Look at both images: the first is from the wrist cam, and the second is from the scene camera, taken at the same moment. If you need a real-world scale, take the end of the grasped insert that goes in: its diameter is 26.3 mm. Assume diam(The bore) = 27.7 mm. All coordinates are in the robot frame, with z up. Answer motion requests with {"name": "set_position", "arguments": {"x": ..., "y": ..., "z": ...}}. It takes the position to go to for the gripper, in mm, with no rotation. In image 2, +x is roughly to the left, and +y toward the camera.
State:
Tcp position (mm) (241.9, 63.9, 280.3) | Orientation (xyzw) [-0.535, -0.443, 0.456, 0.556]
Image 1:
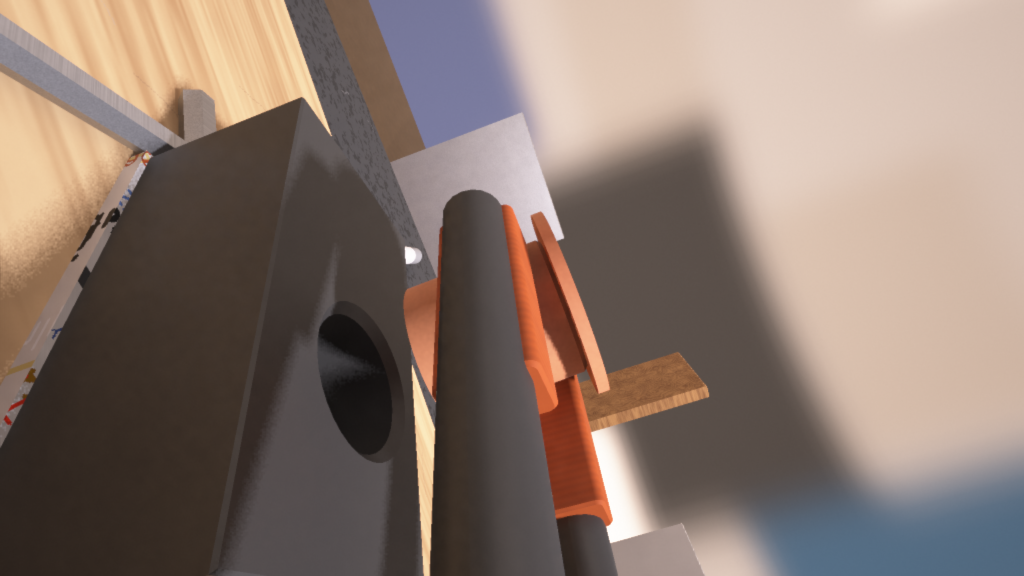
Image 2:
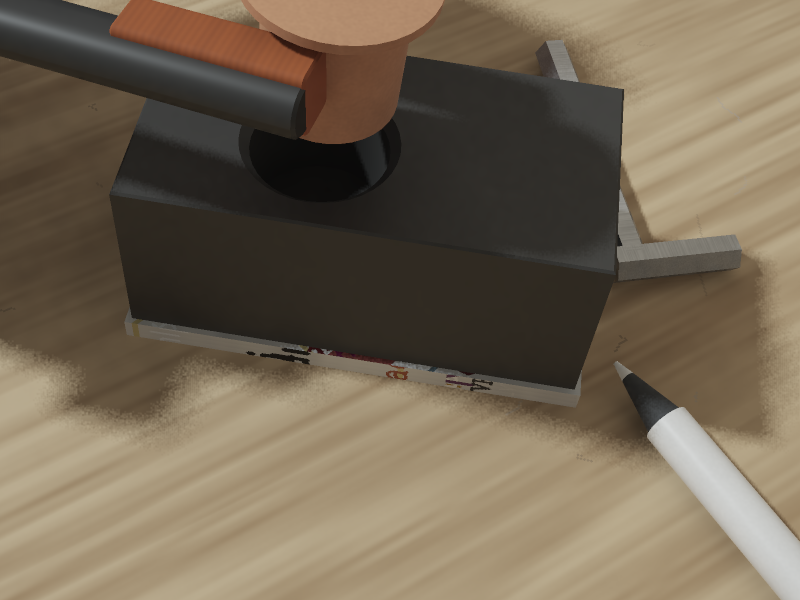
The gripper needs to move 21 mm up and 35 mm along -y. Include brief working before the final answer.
Now at (241.9, 63.9, 280.3)
Move by (0.0, -35.0, 21.0)
x: 241.9 + 0.0 = 241.9
y: 63.9 - 35.0 = 28.9
z: 280.3 + 21.0 = 301.3
=> {"name": "set_position", "arguments": {"x": 241.9, "y": 28.9, "z": 301.3}}
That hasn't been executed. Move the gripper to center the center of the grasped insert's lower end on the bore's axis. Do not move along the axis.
{"name": "set_position", "arguments": {"x": 243.1, "y": 63.7, "z": 280.3}}
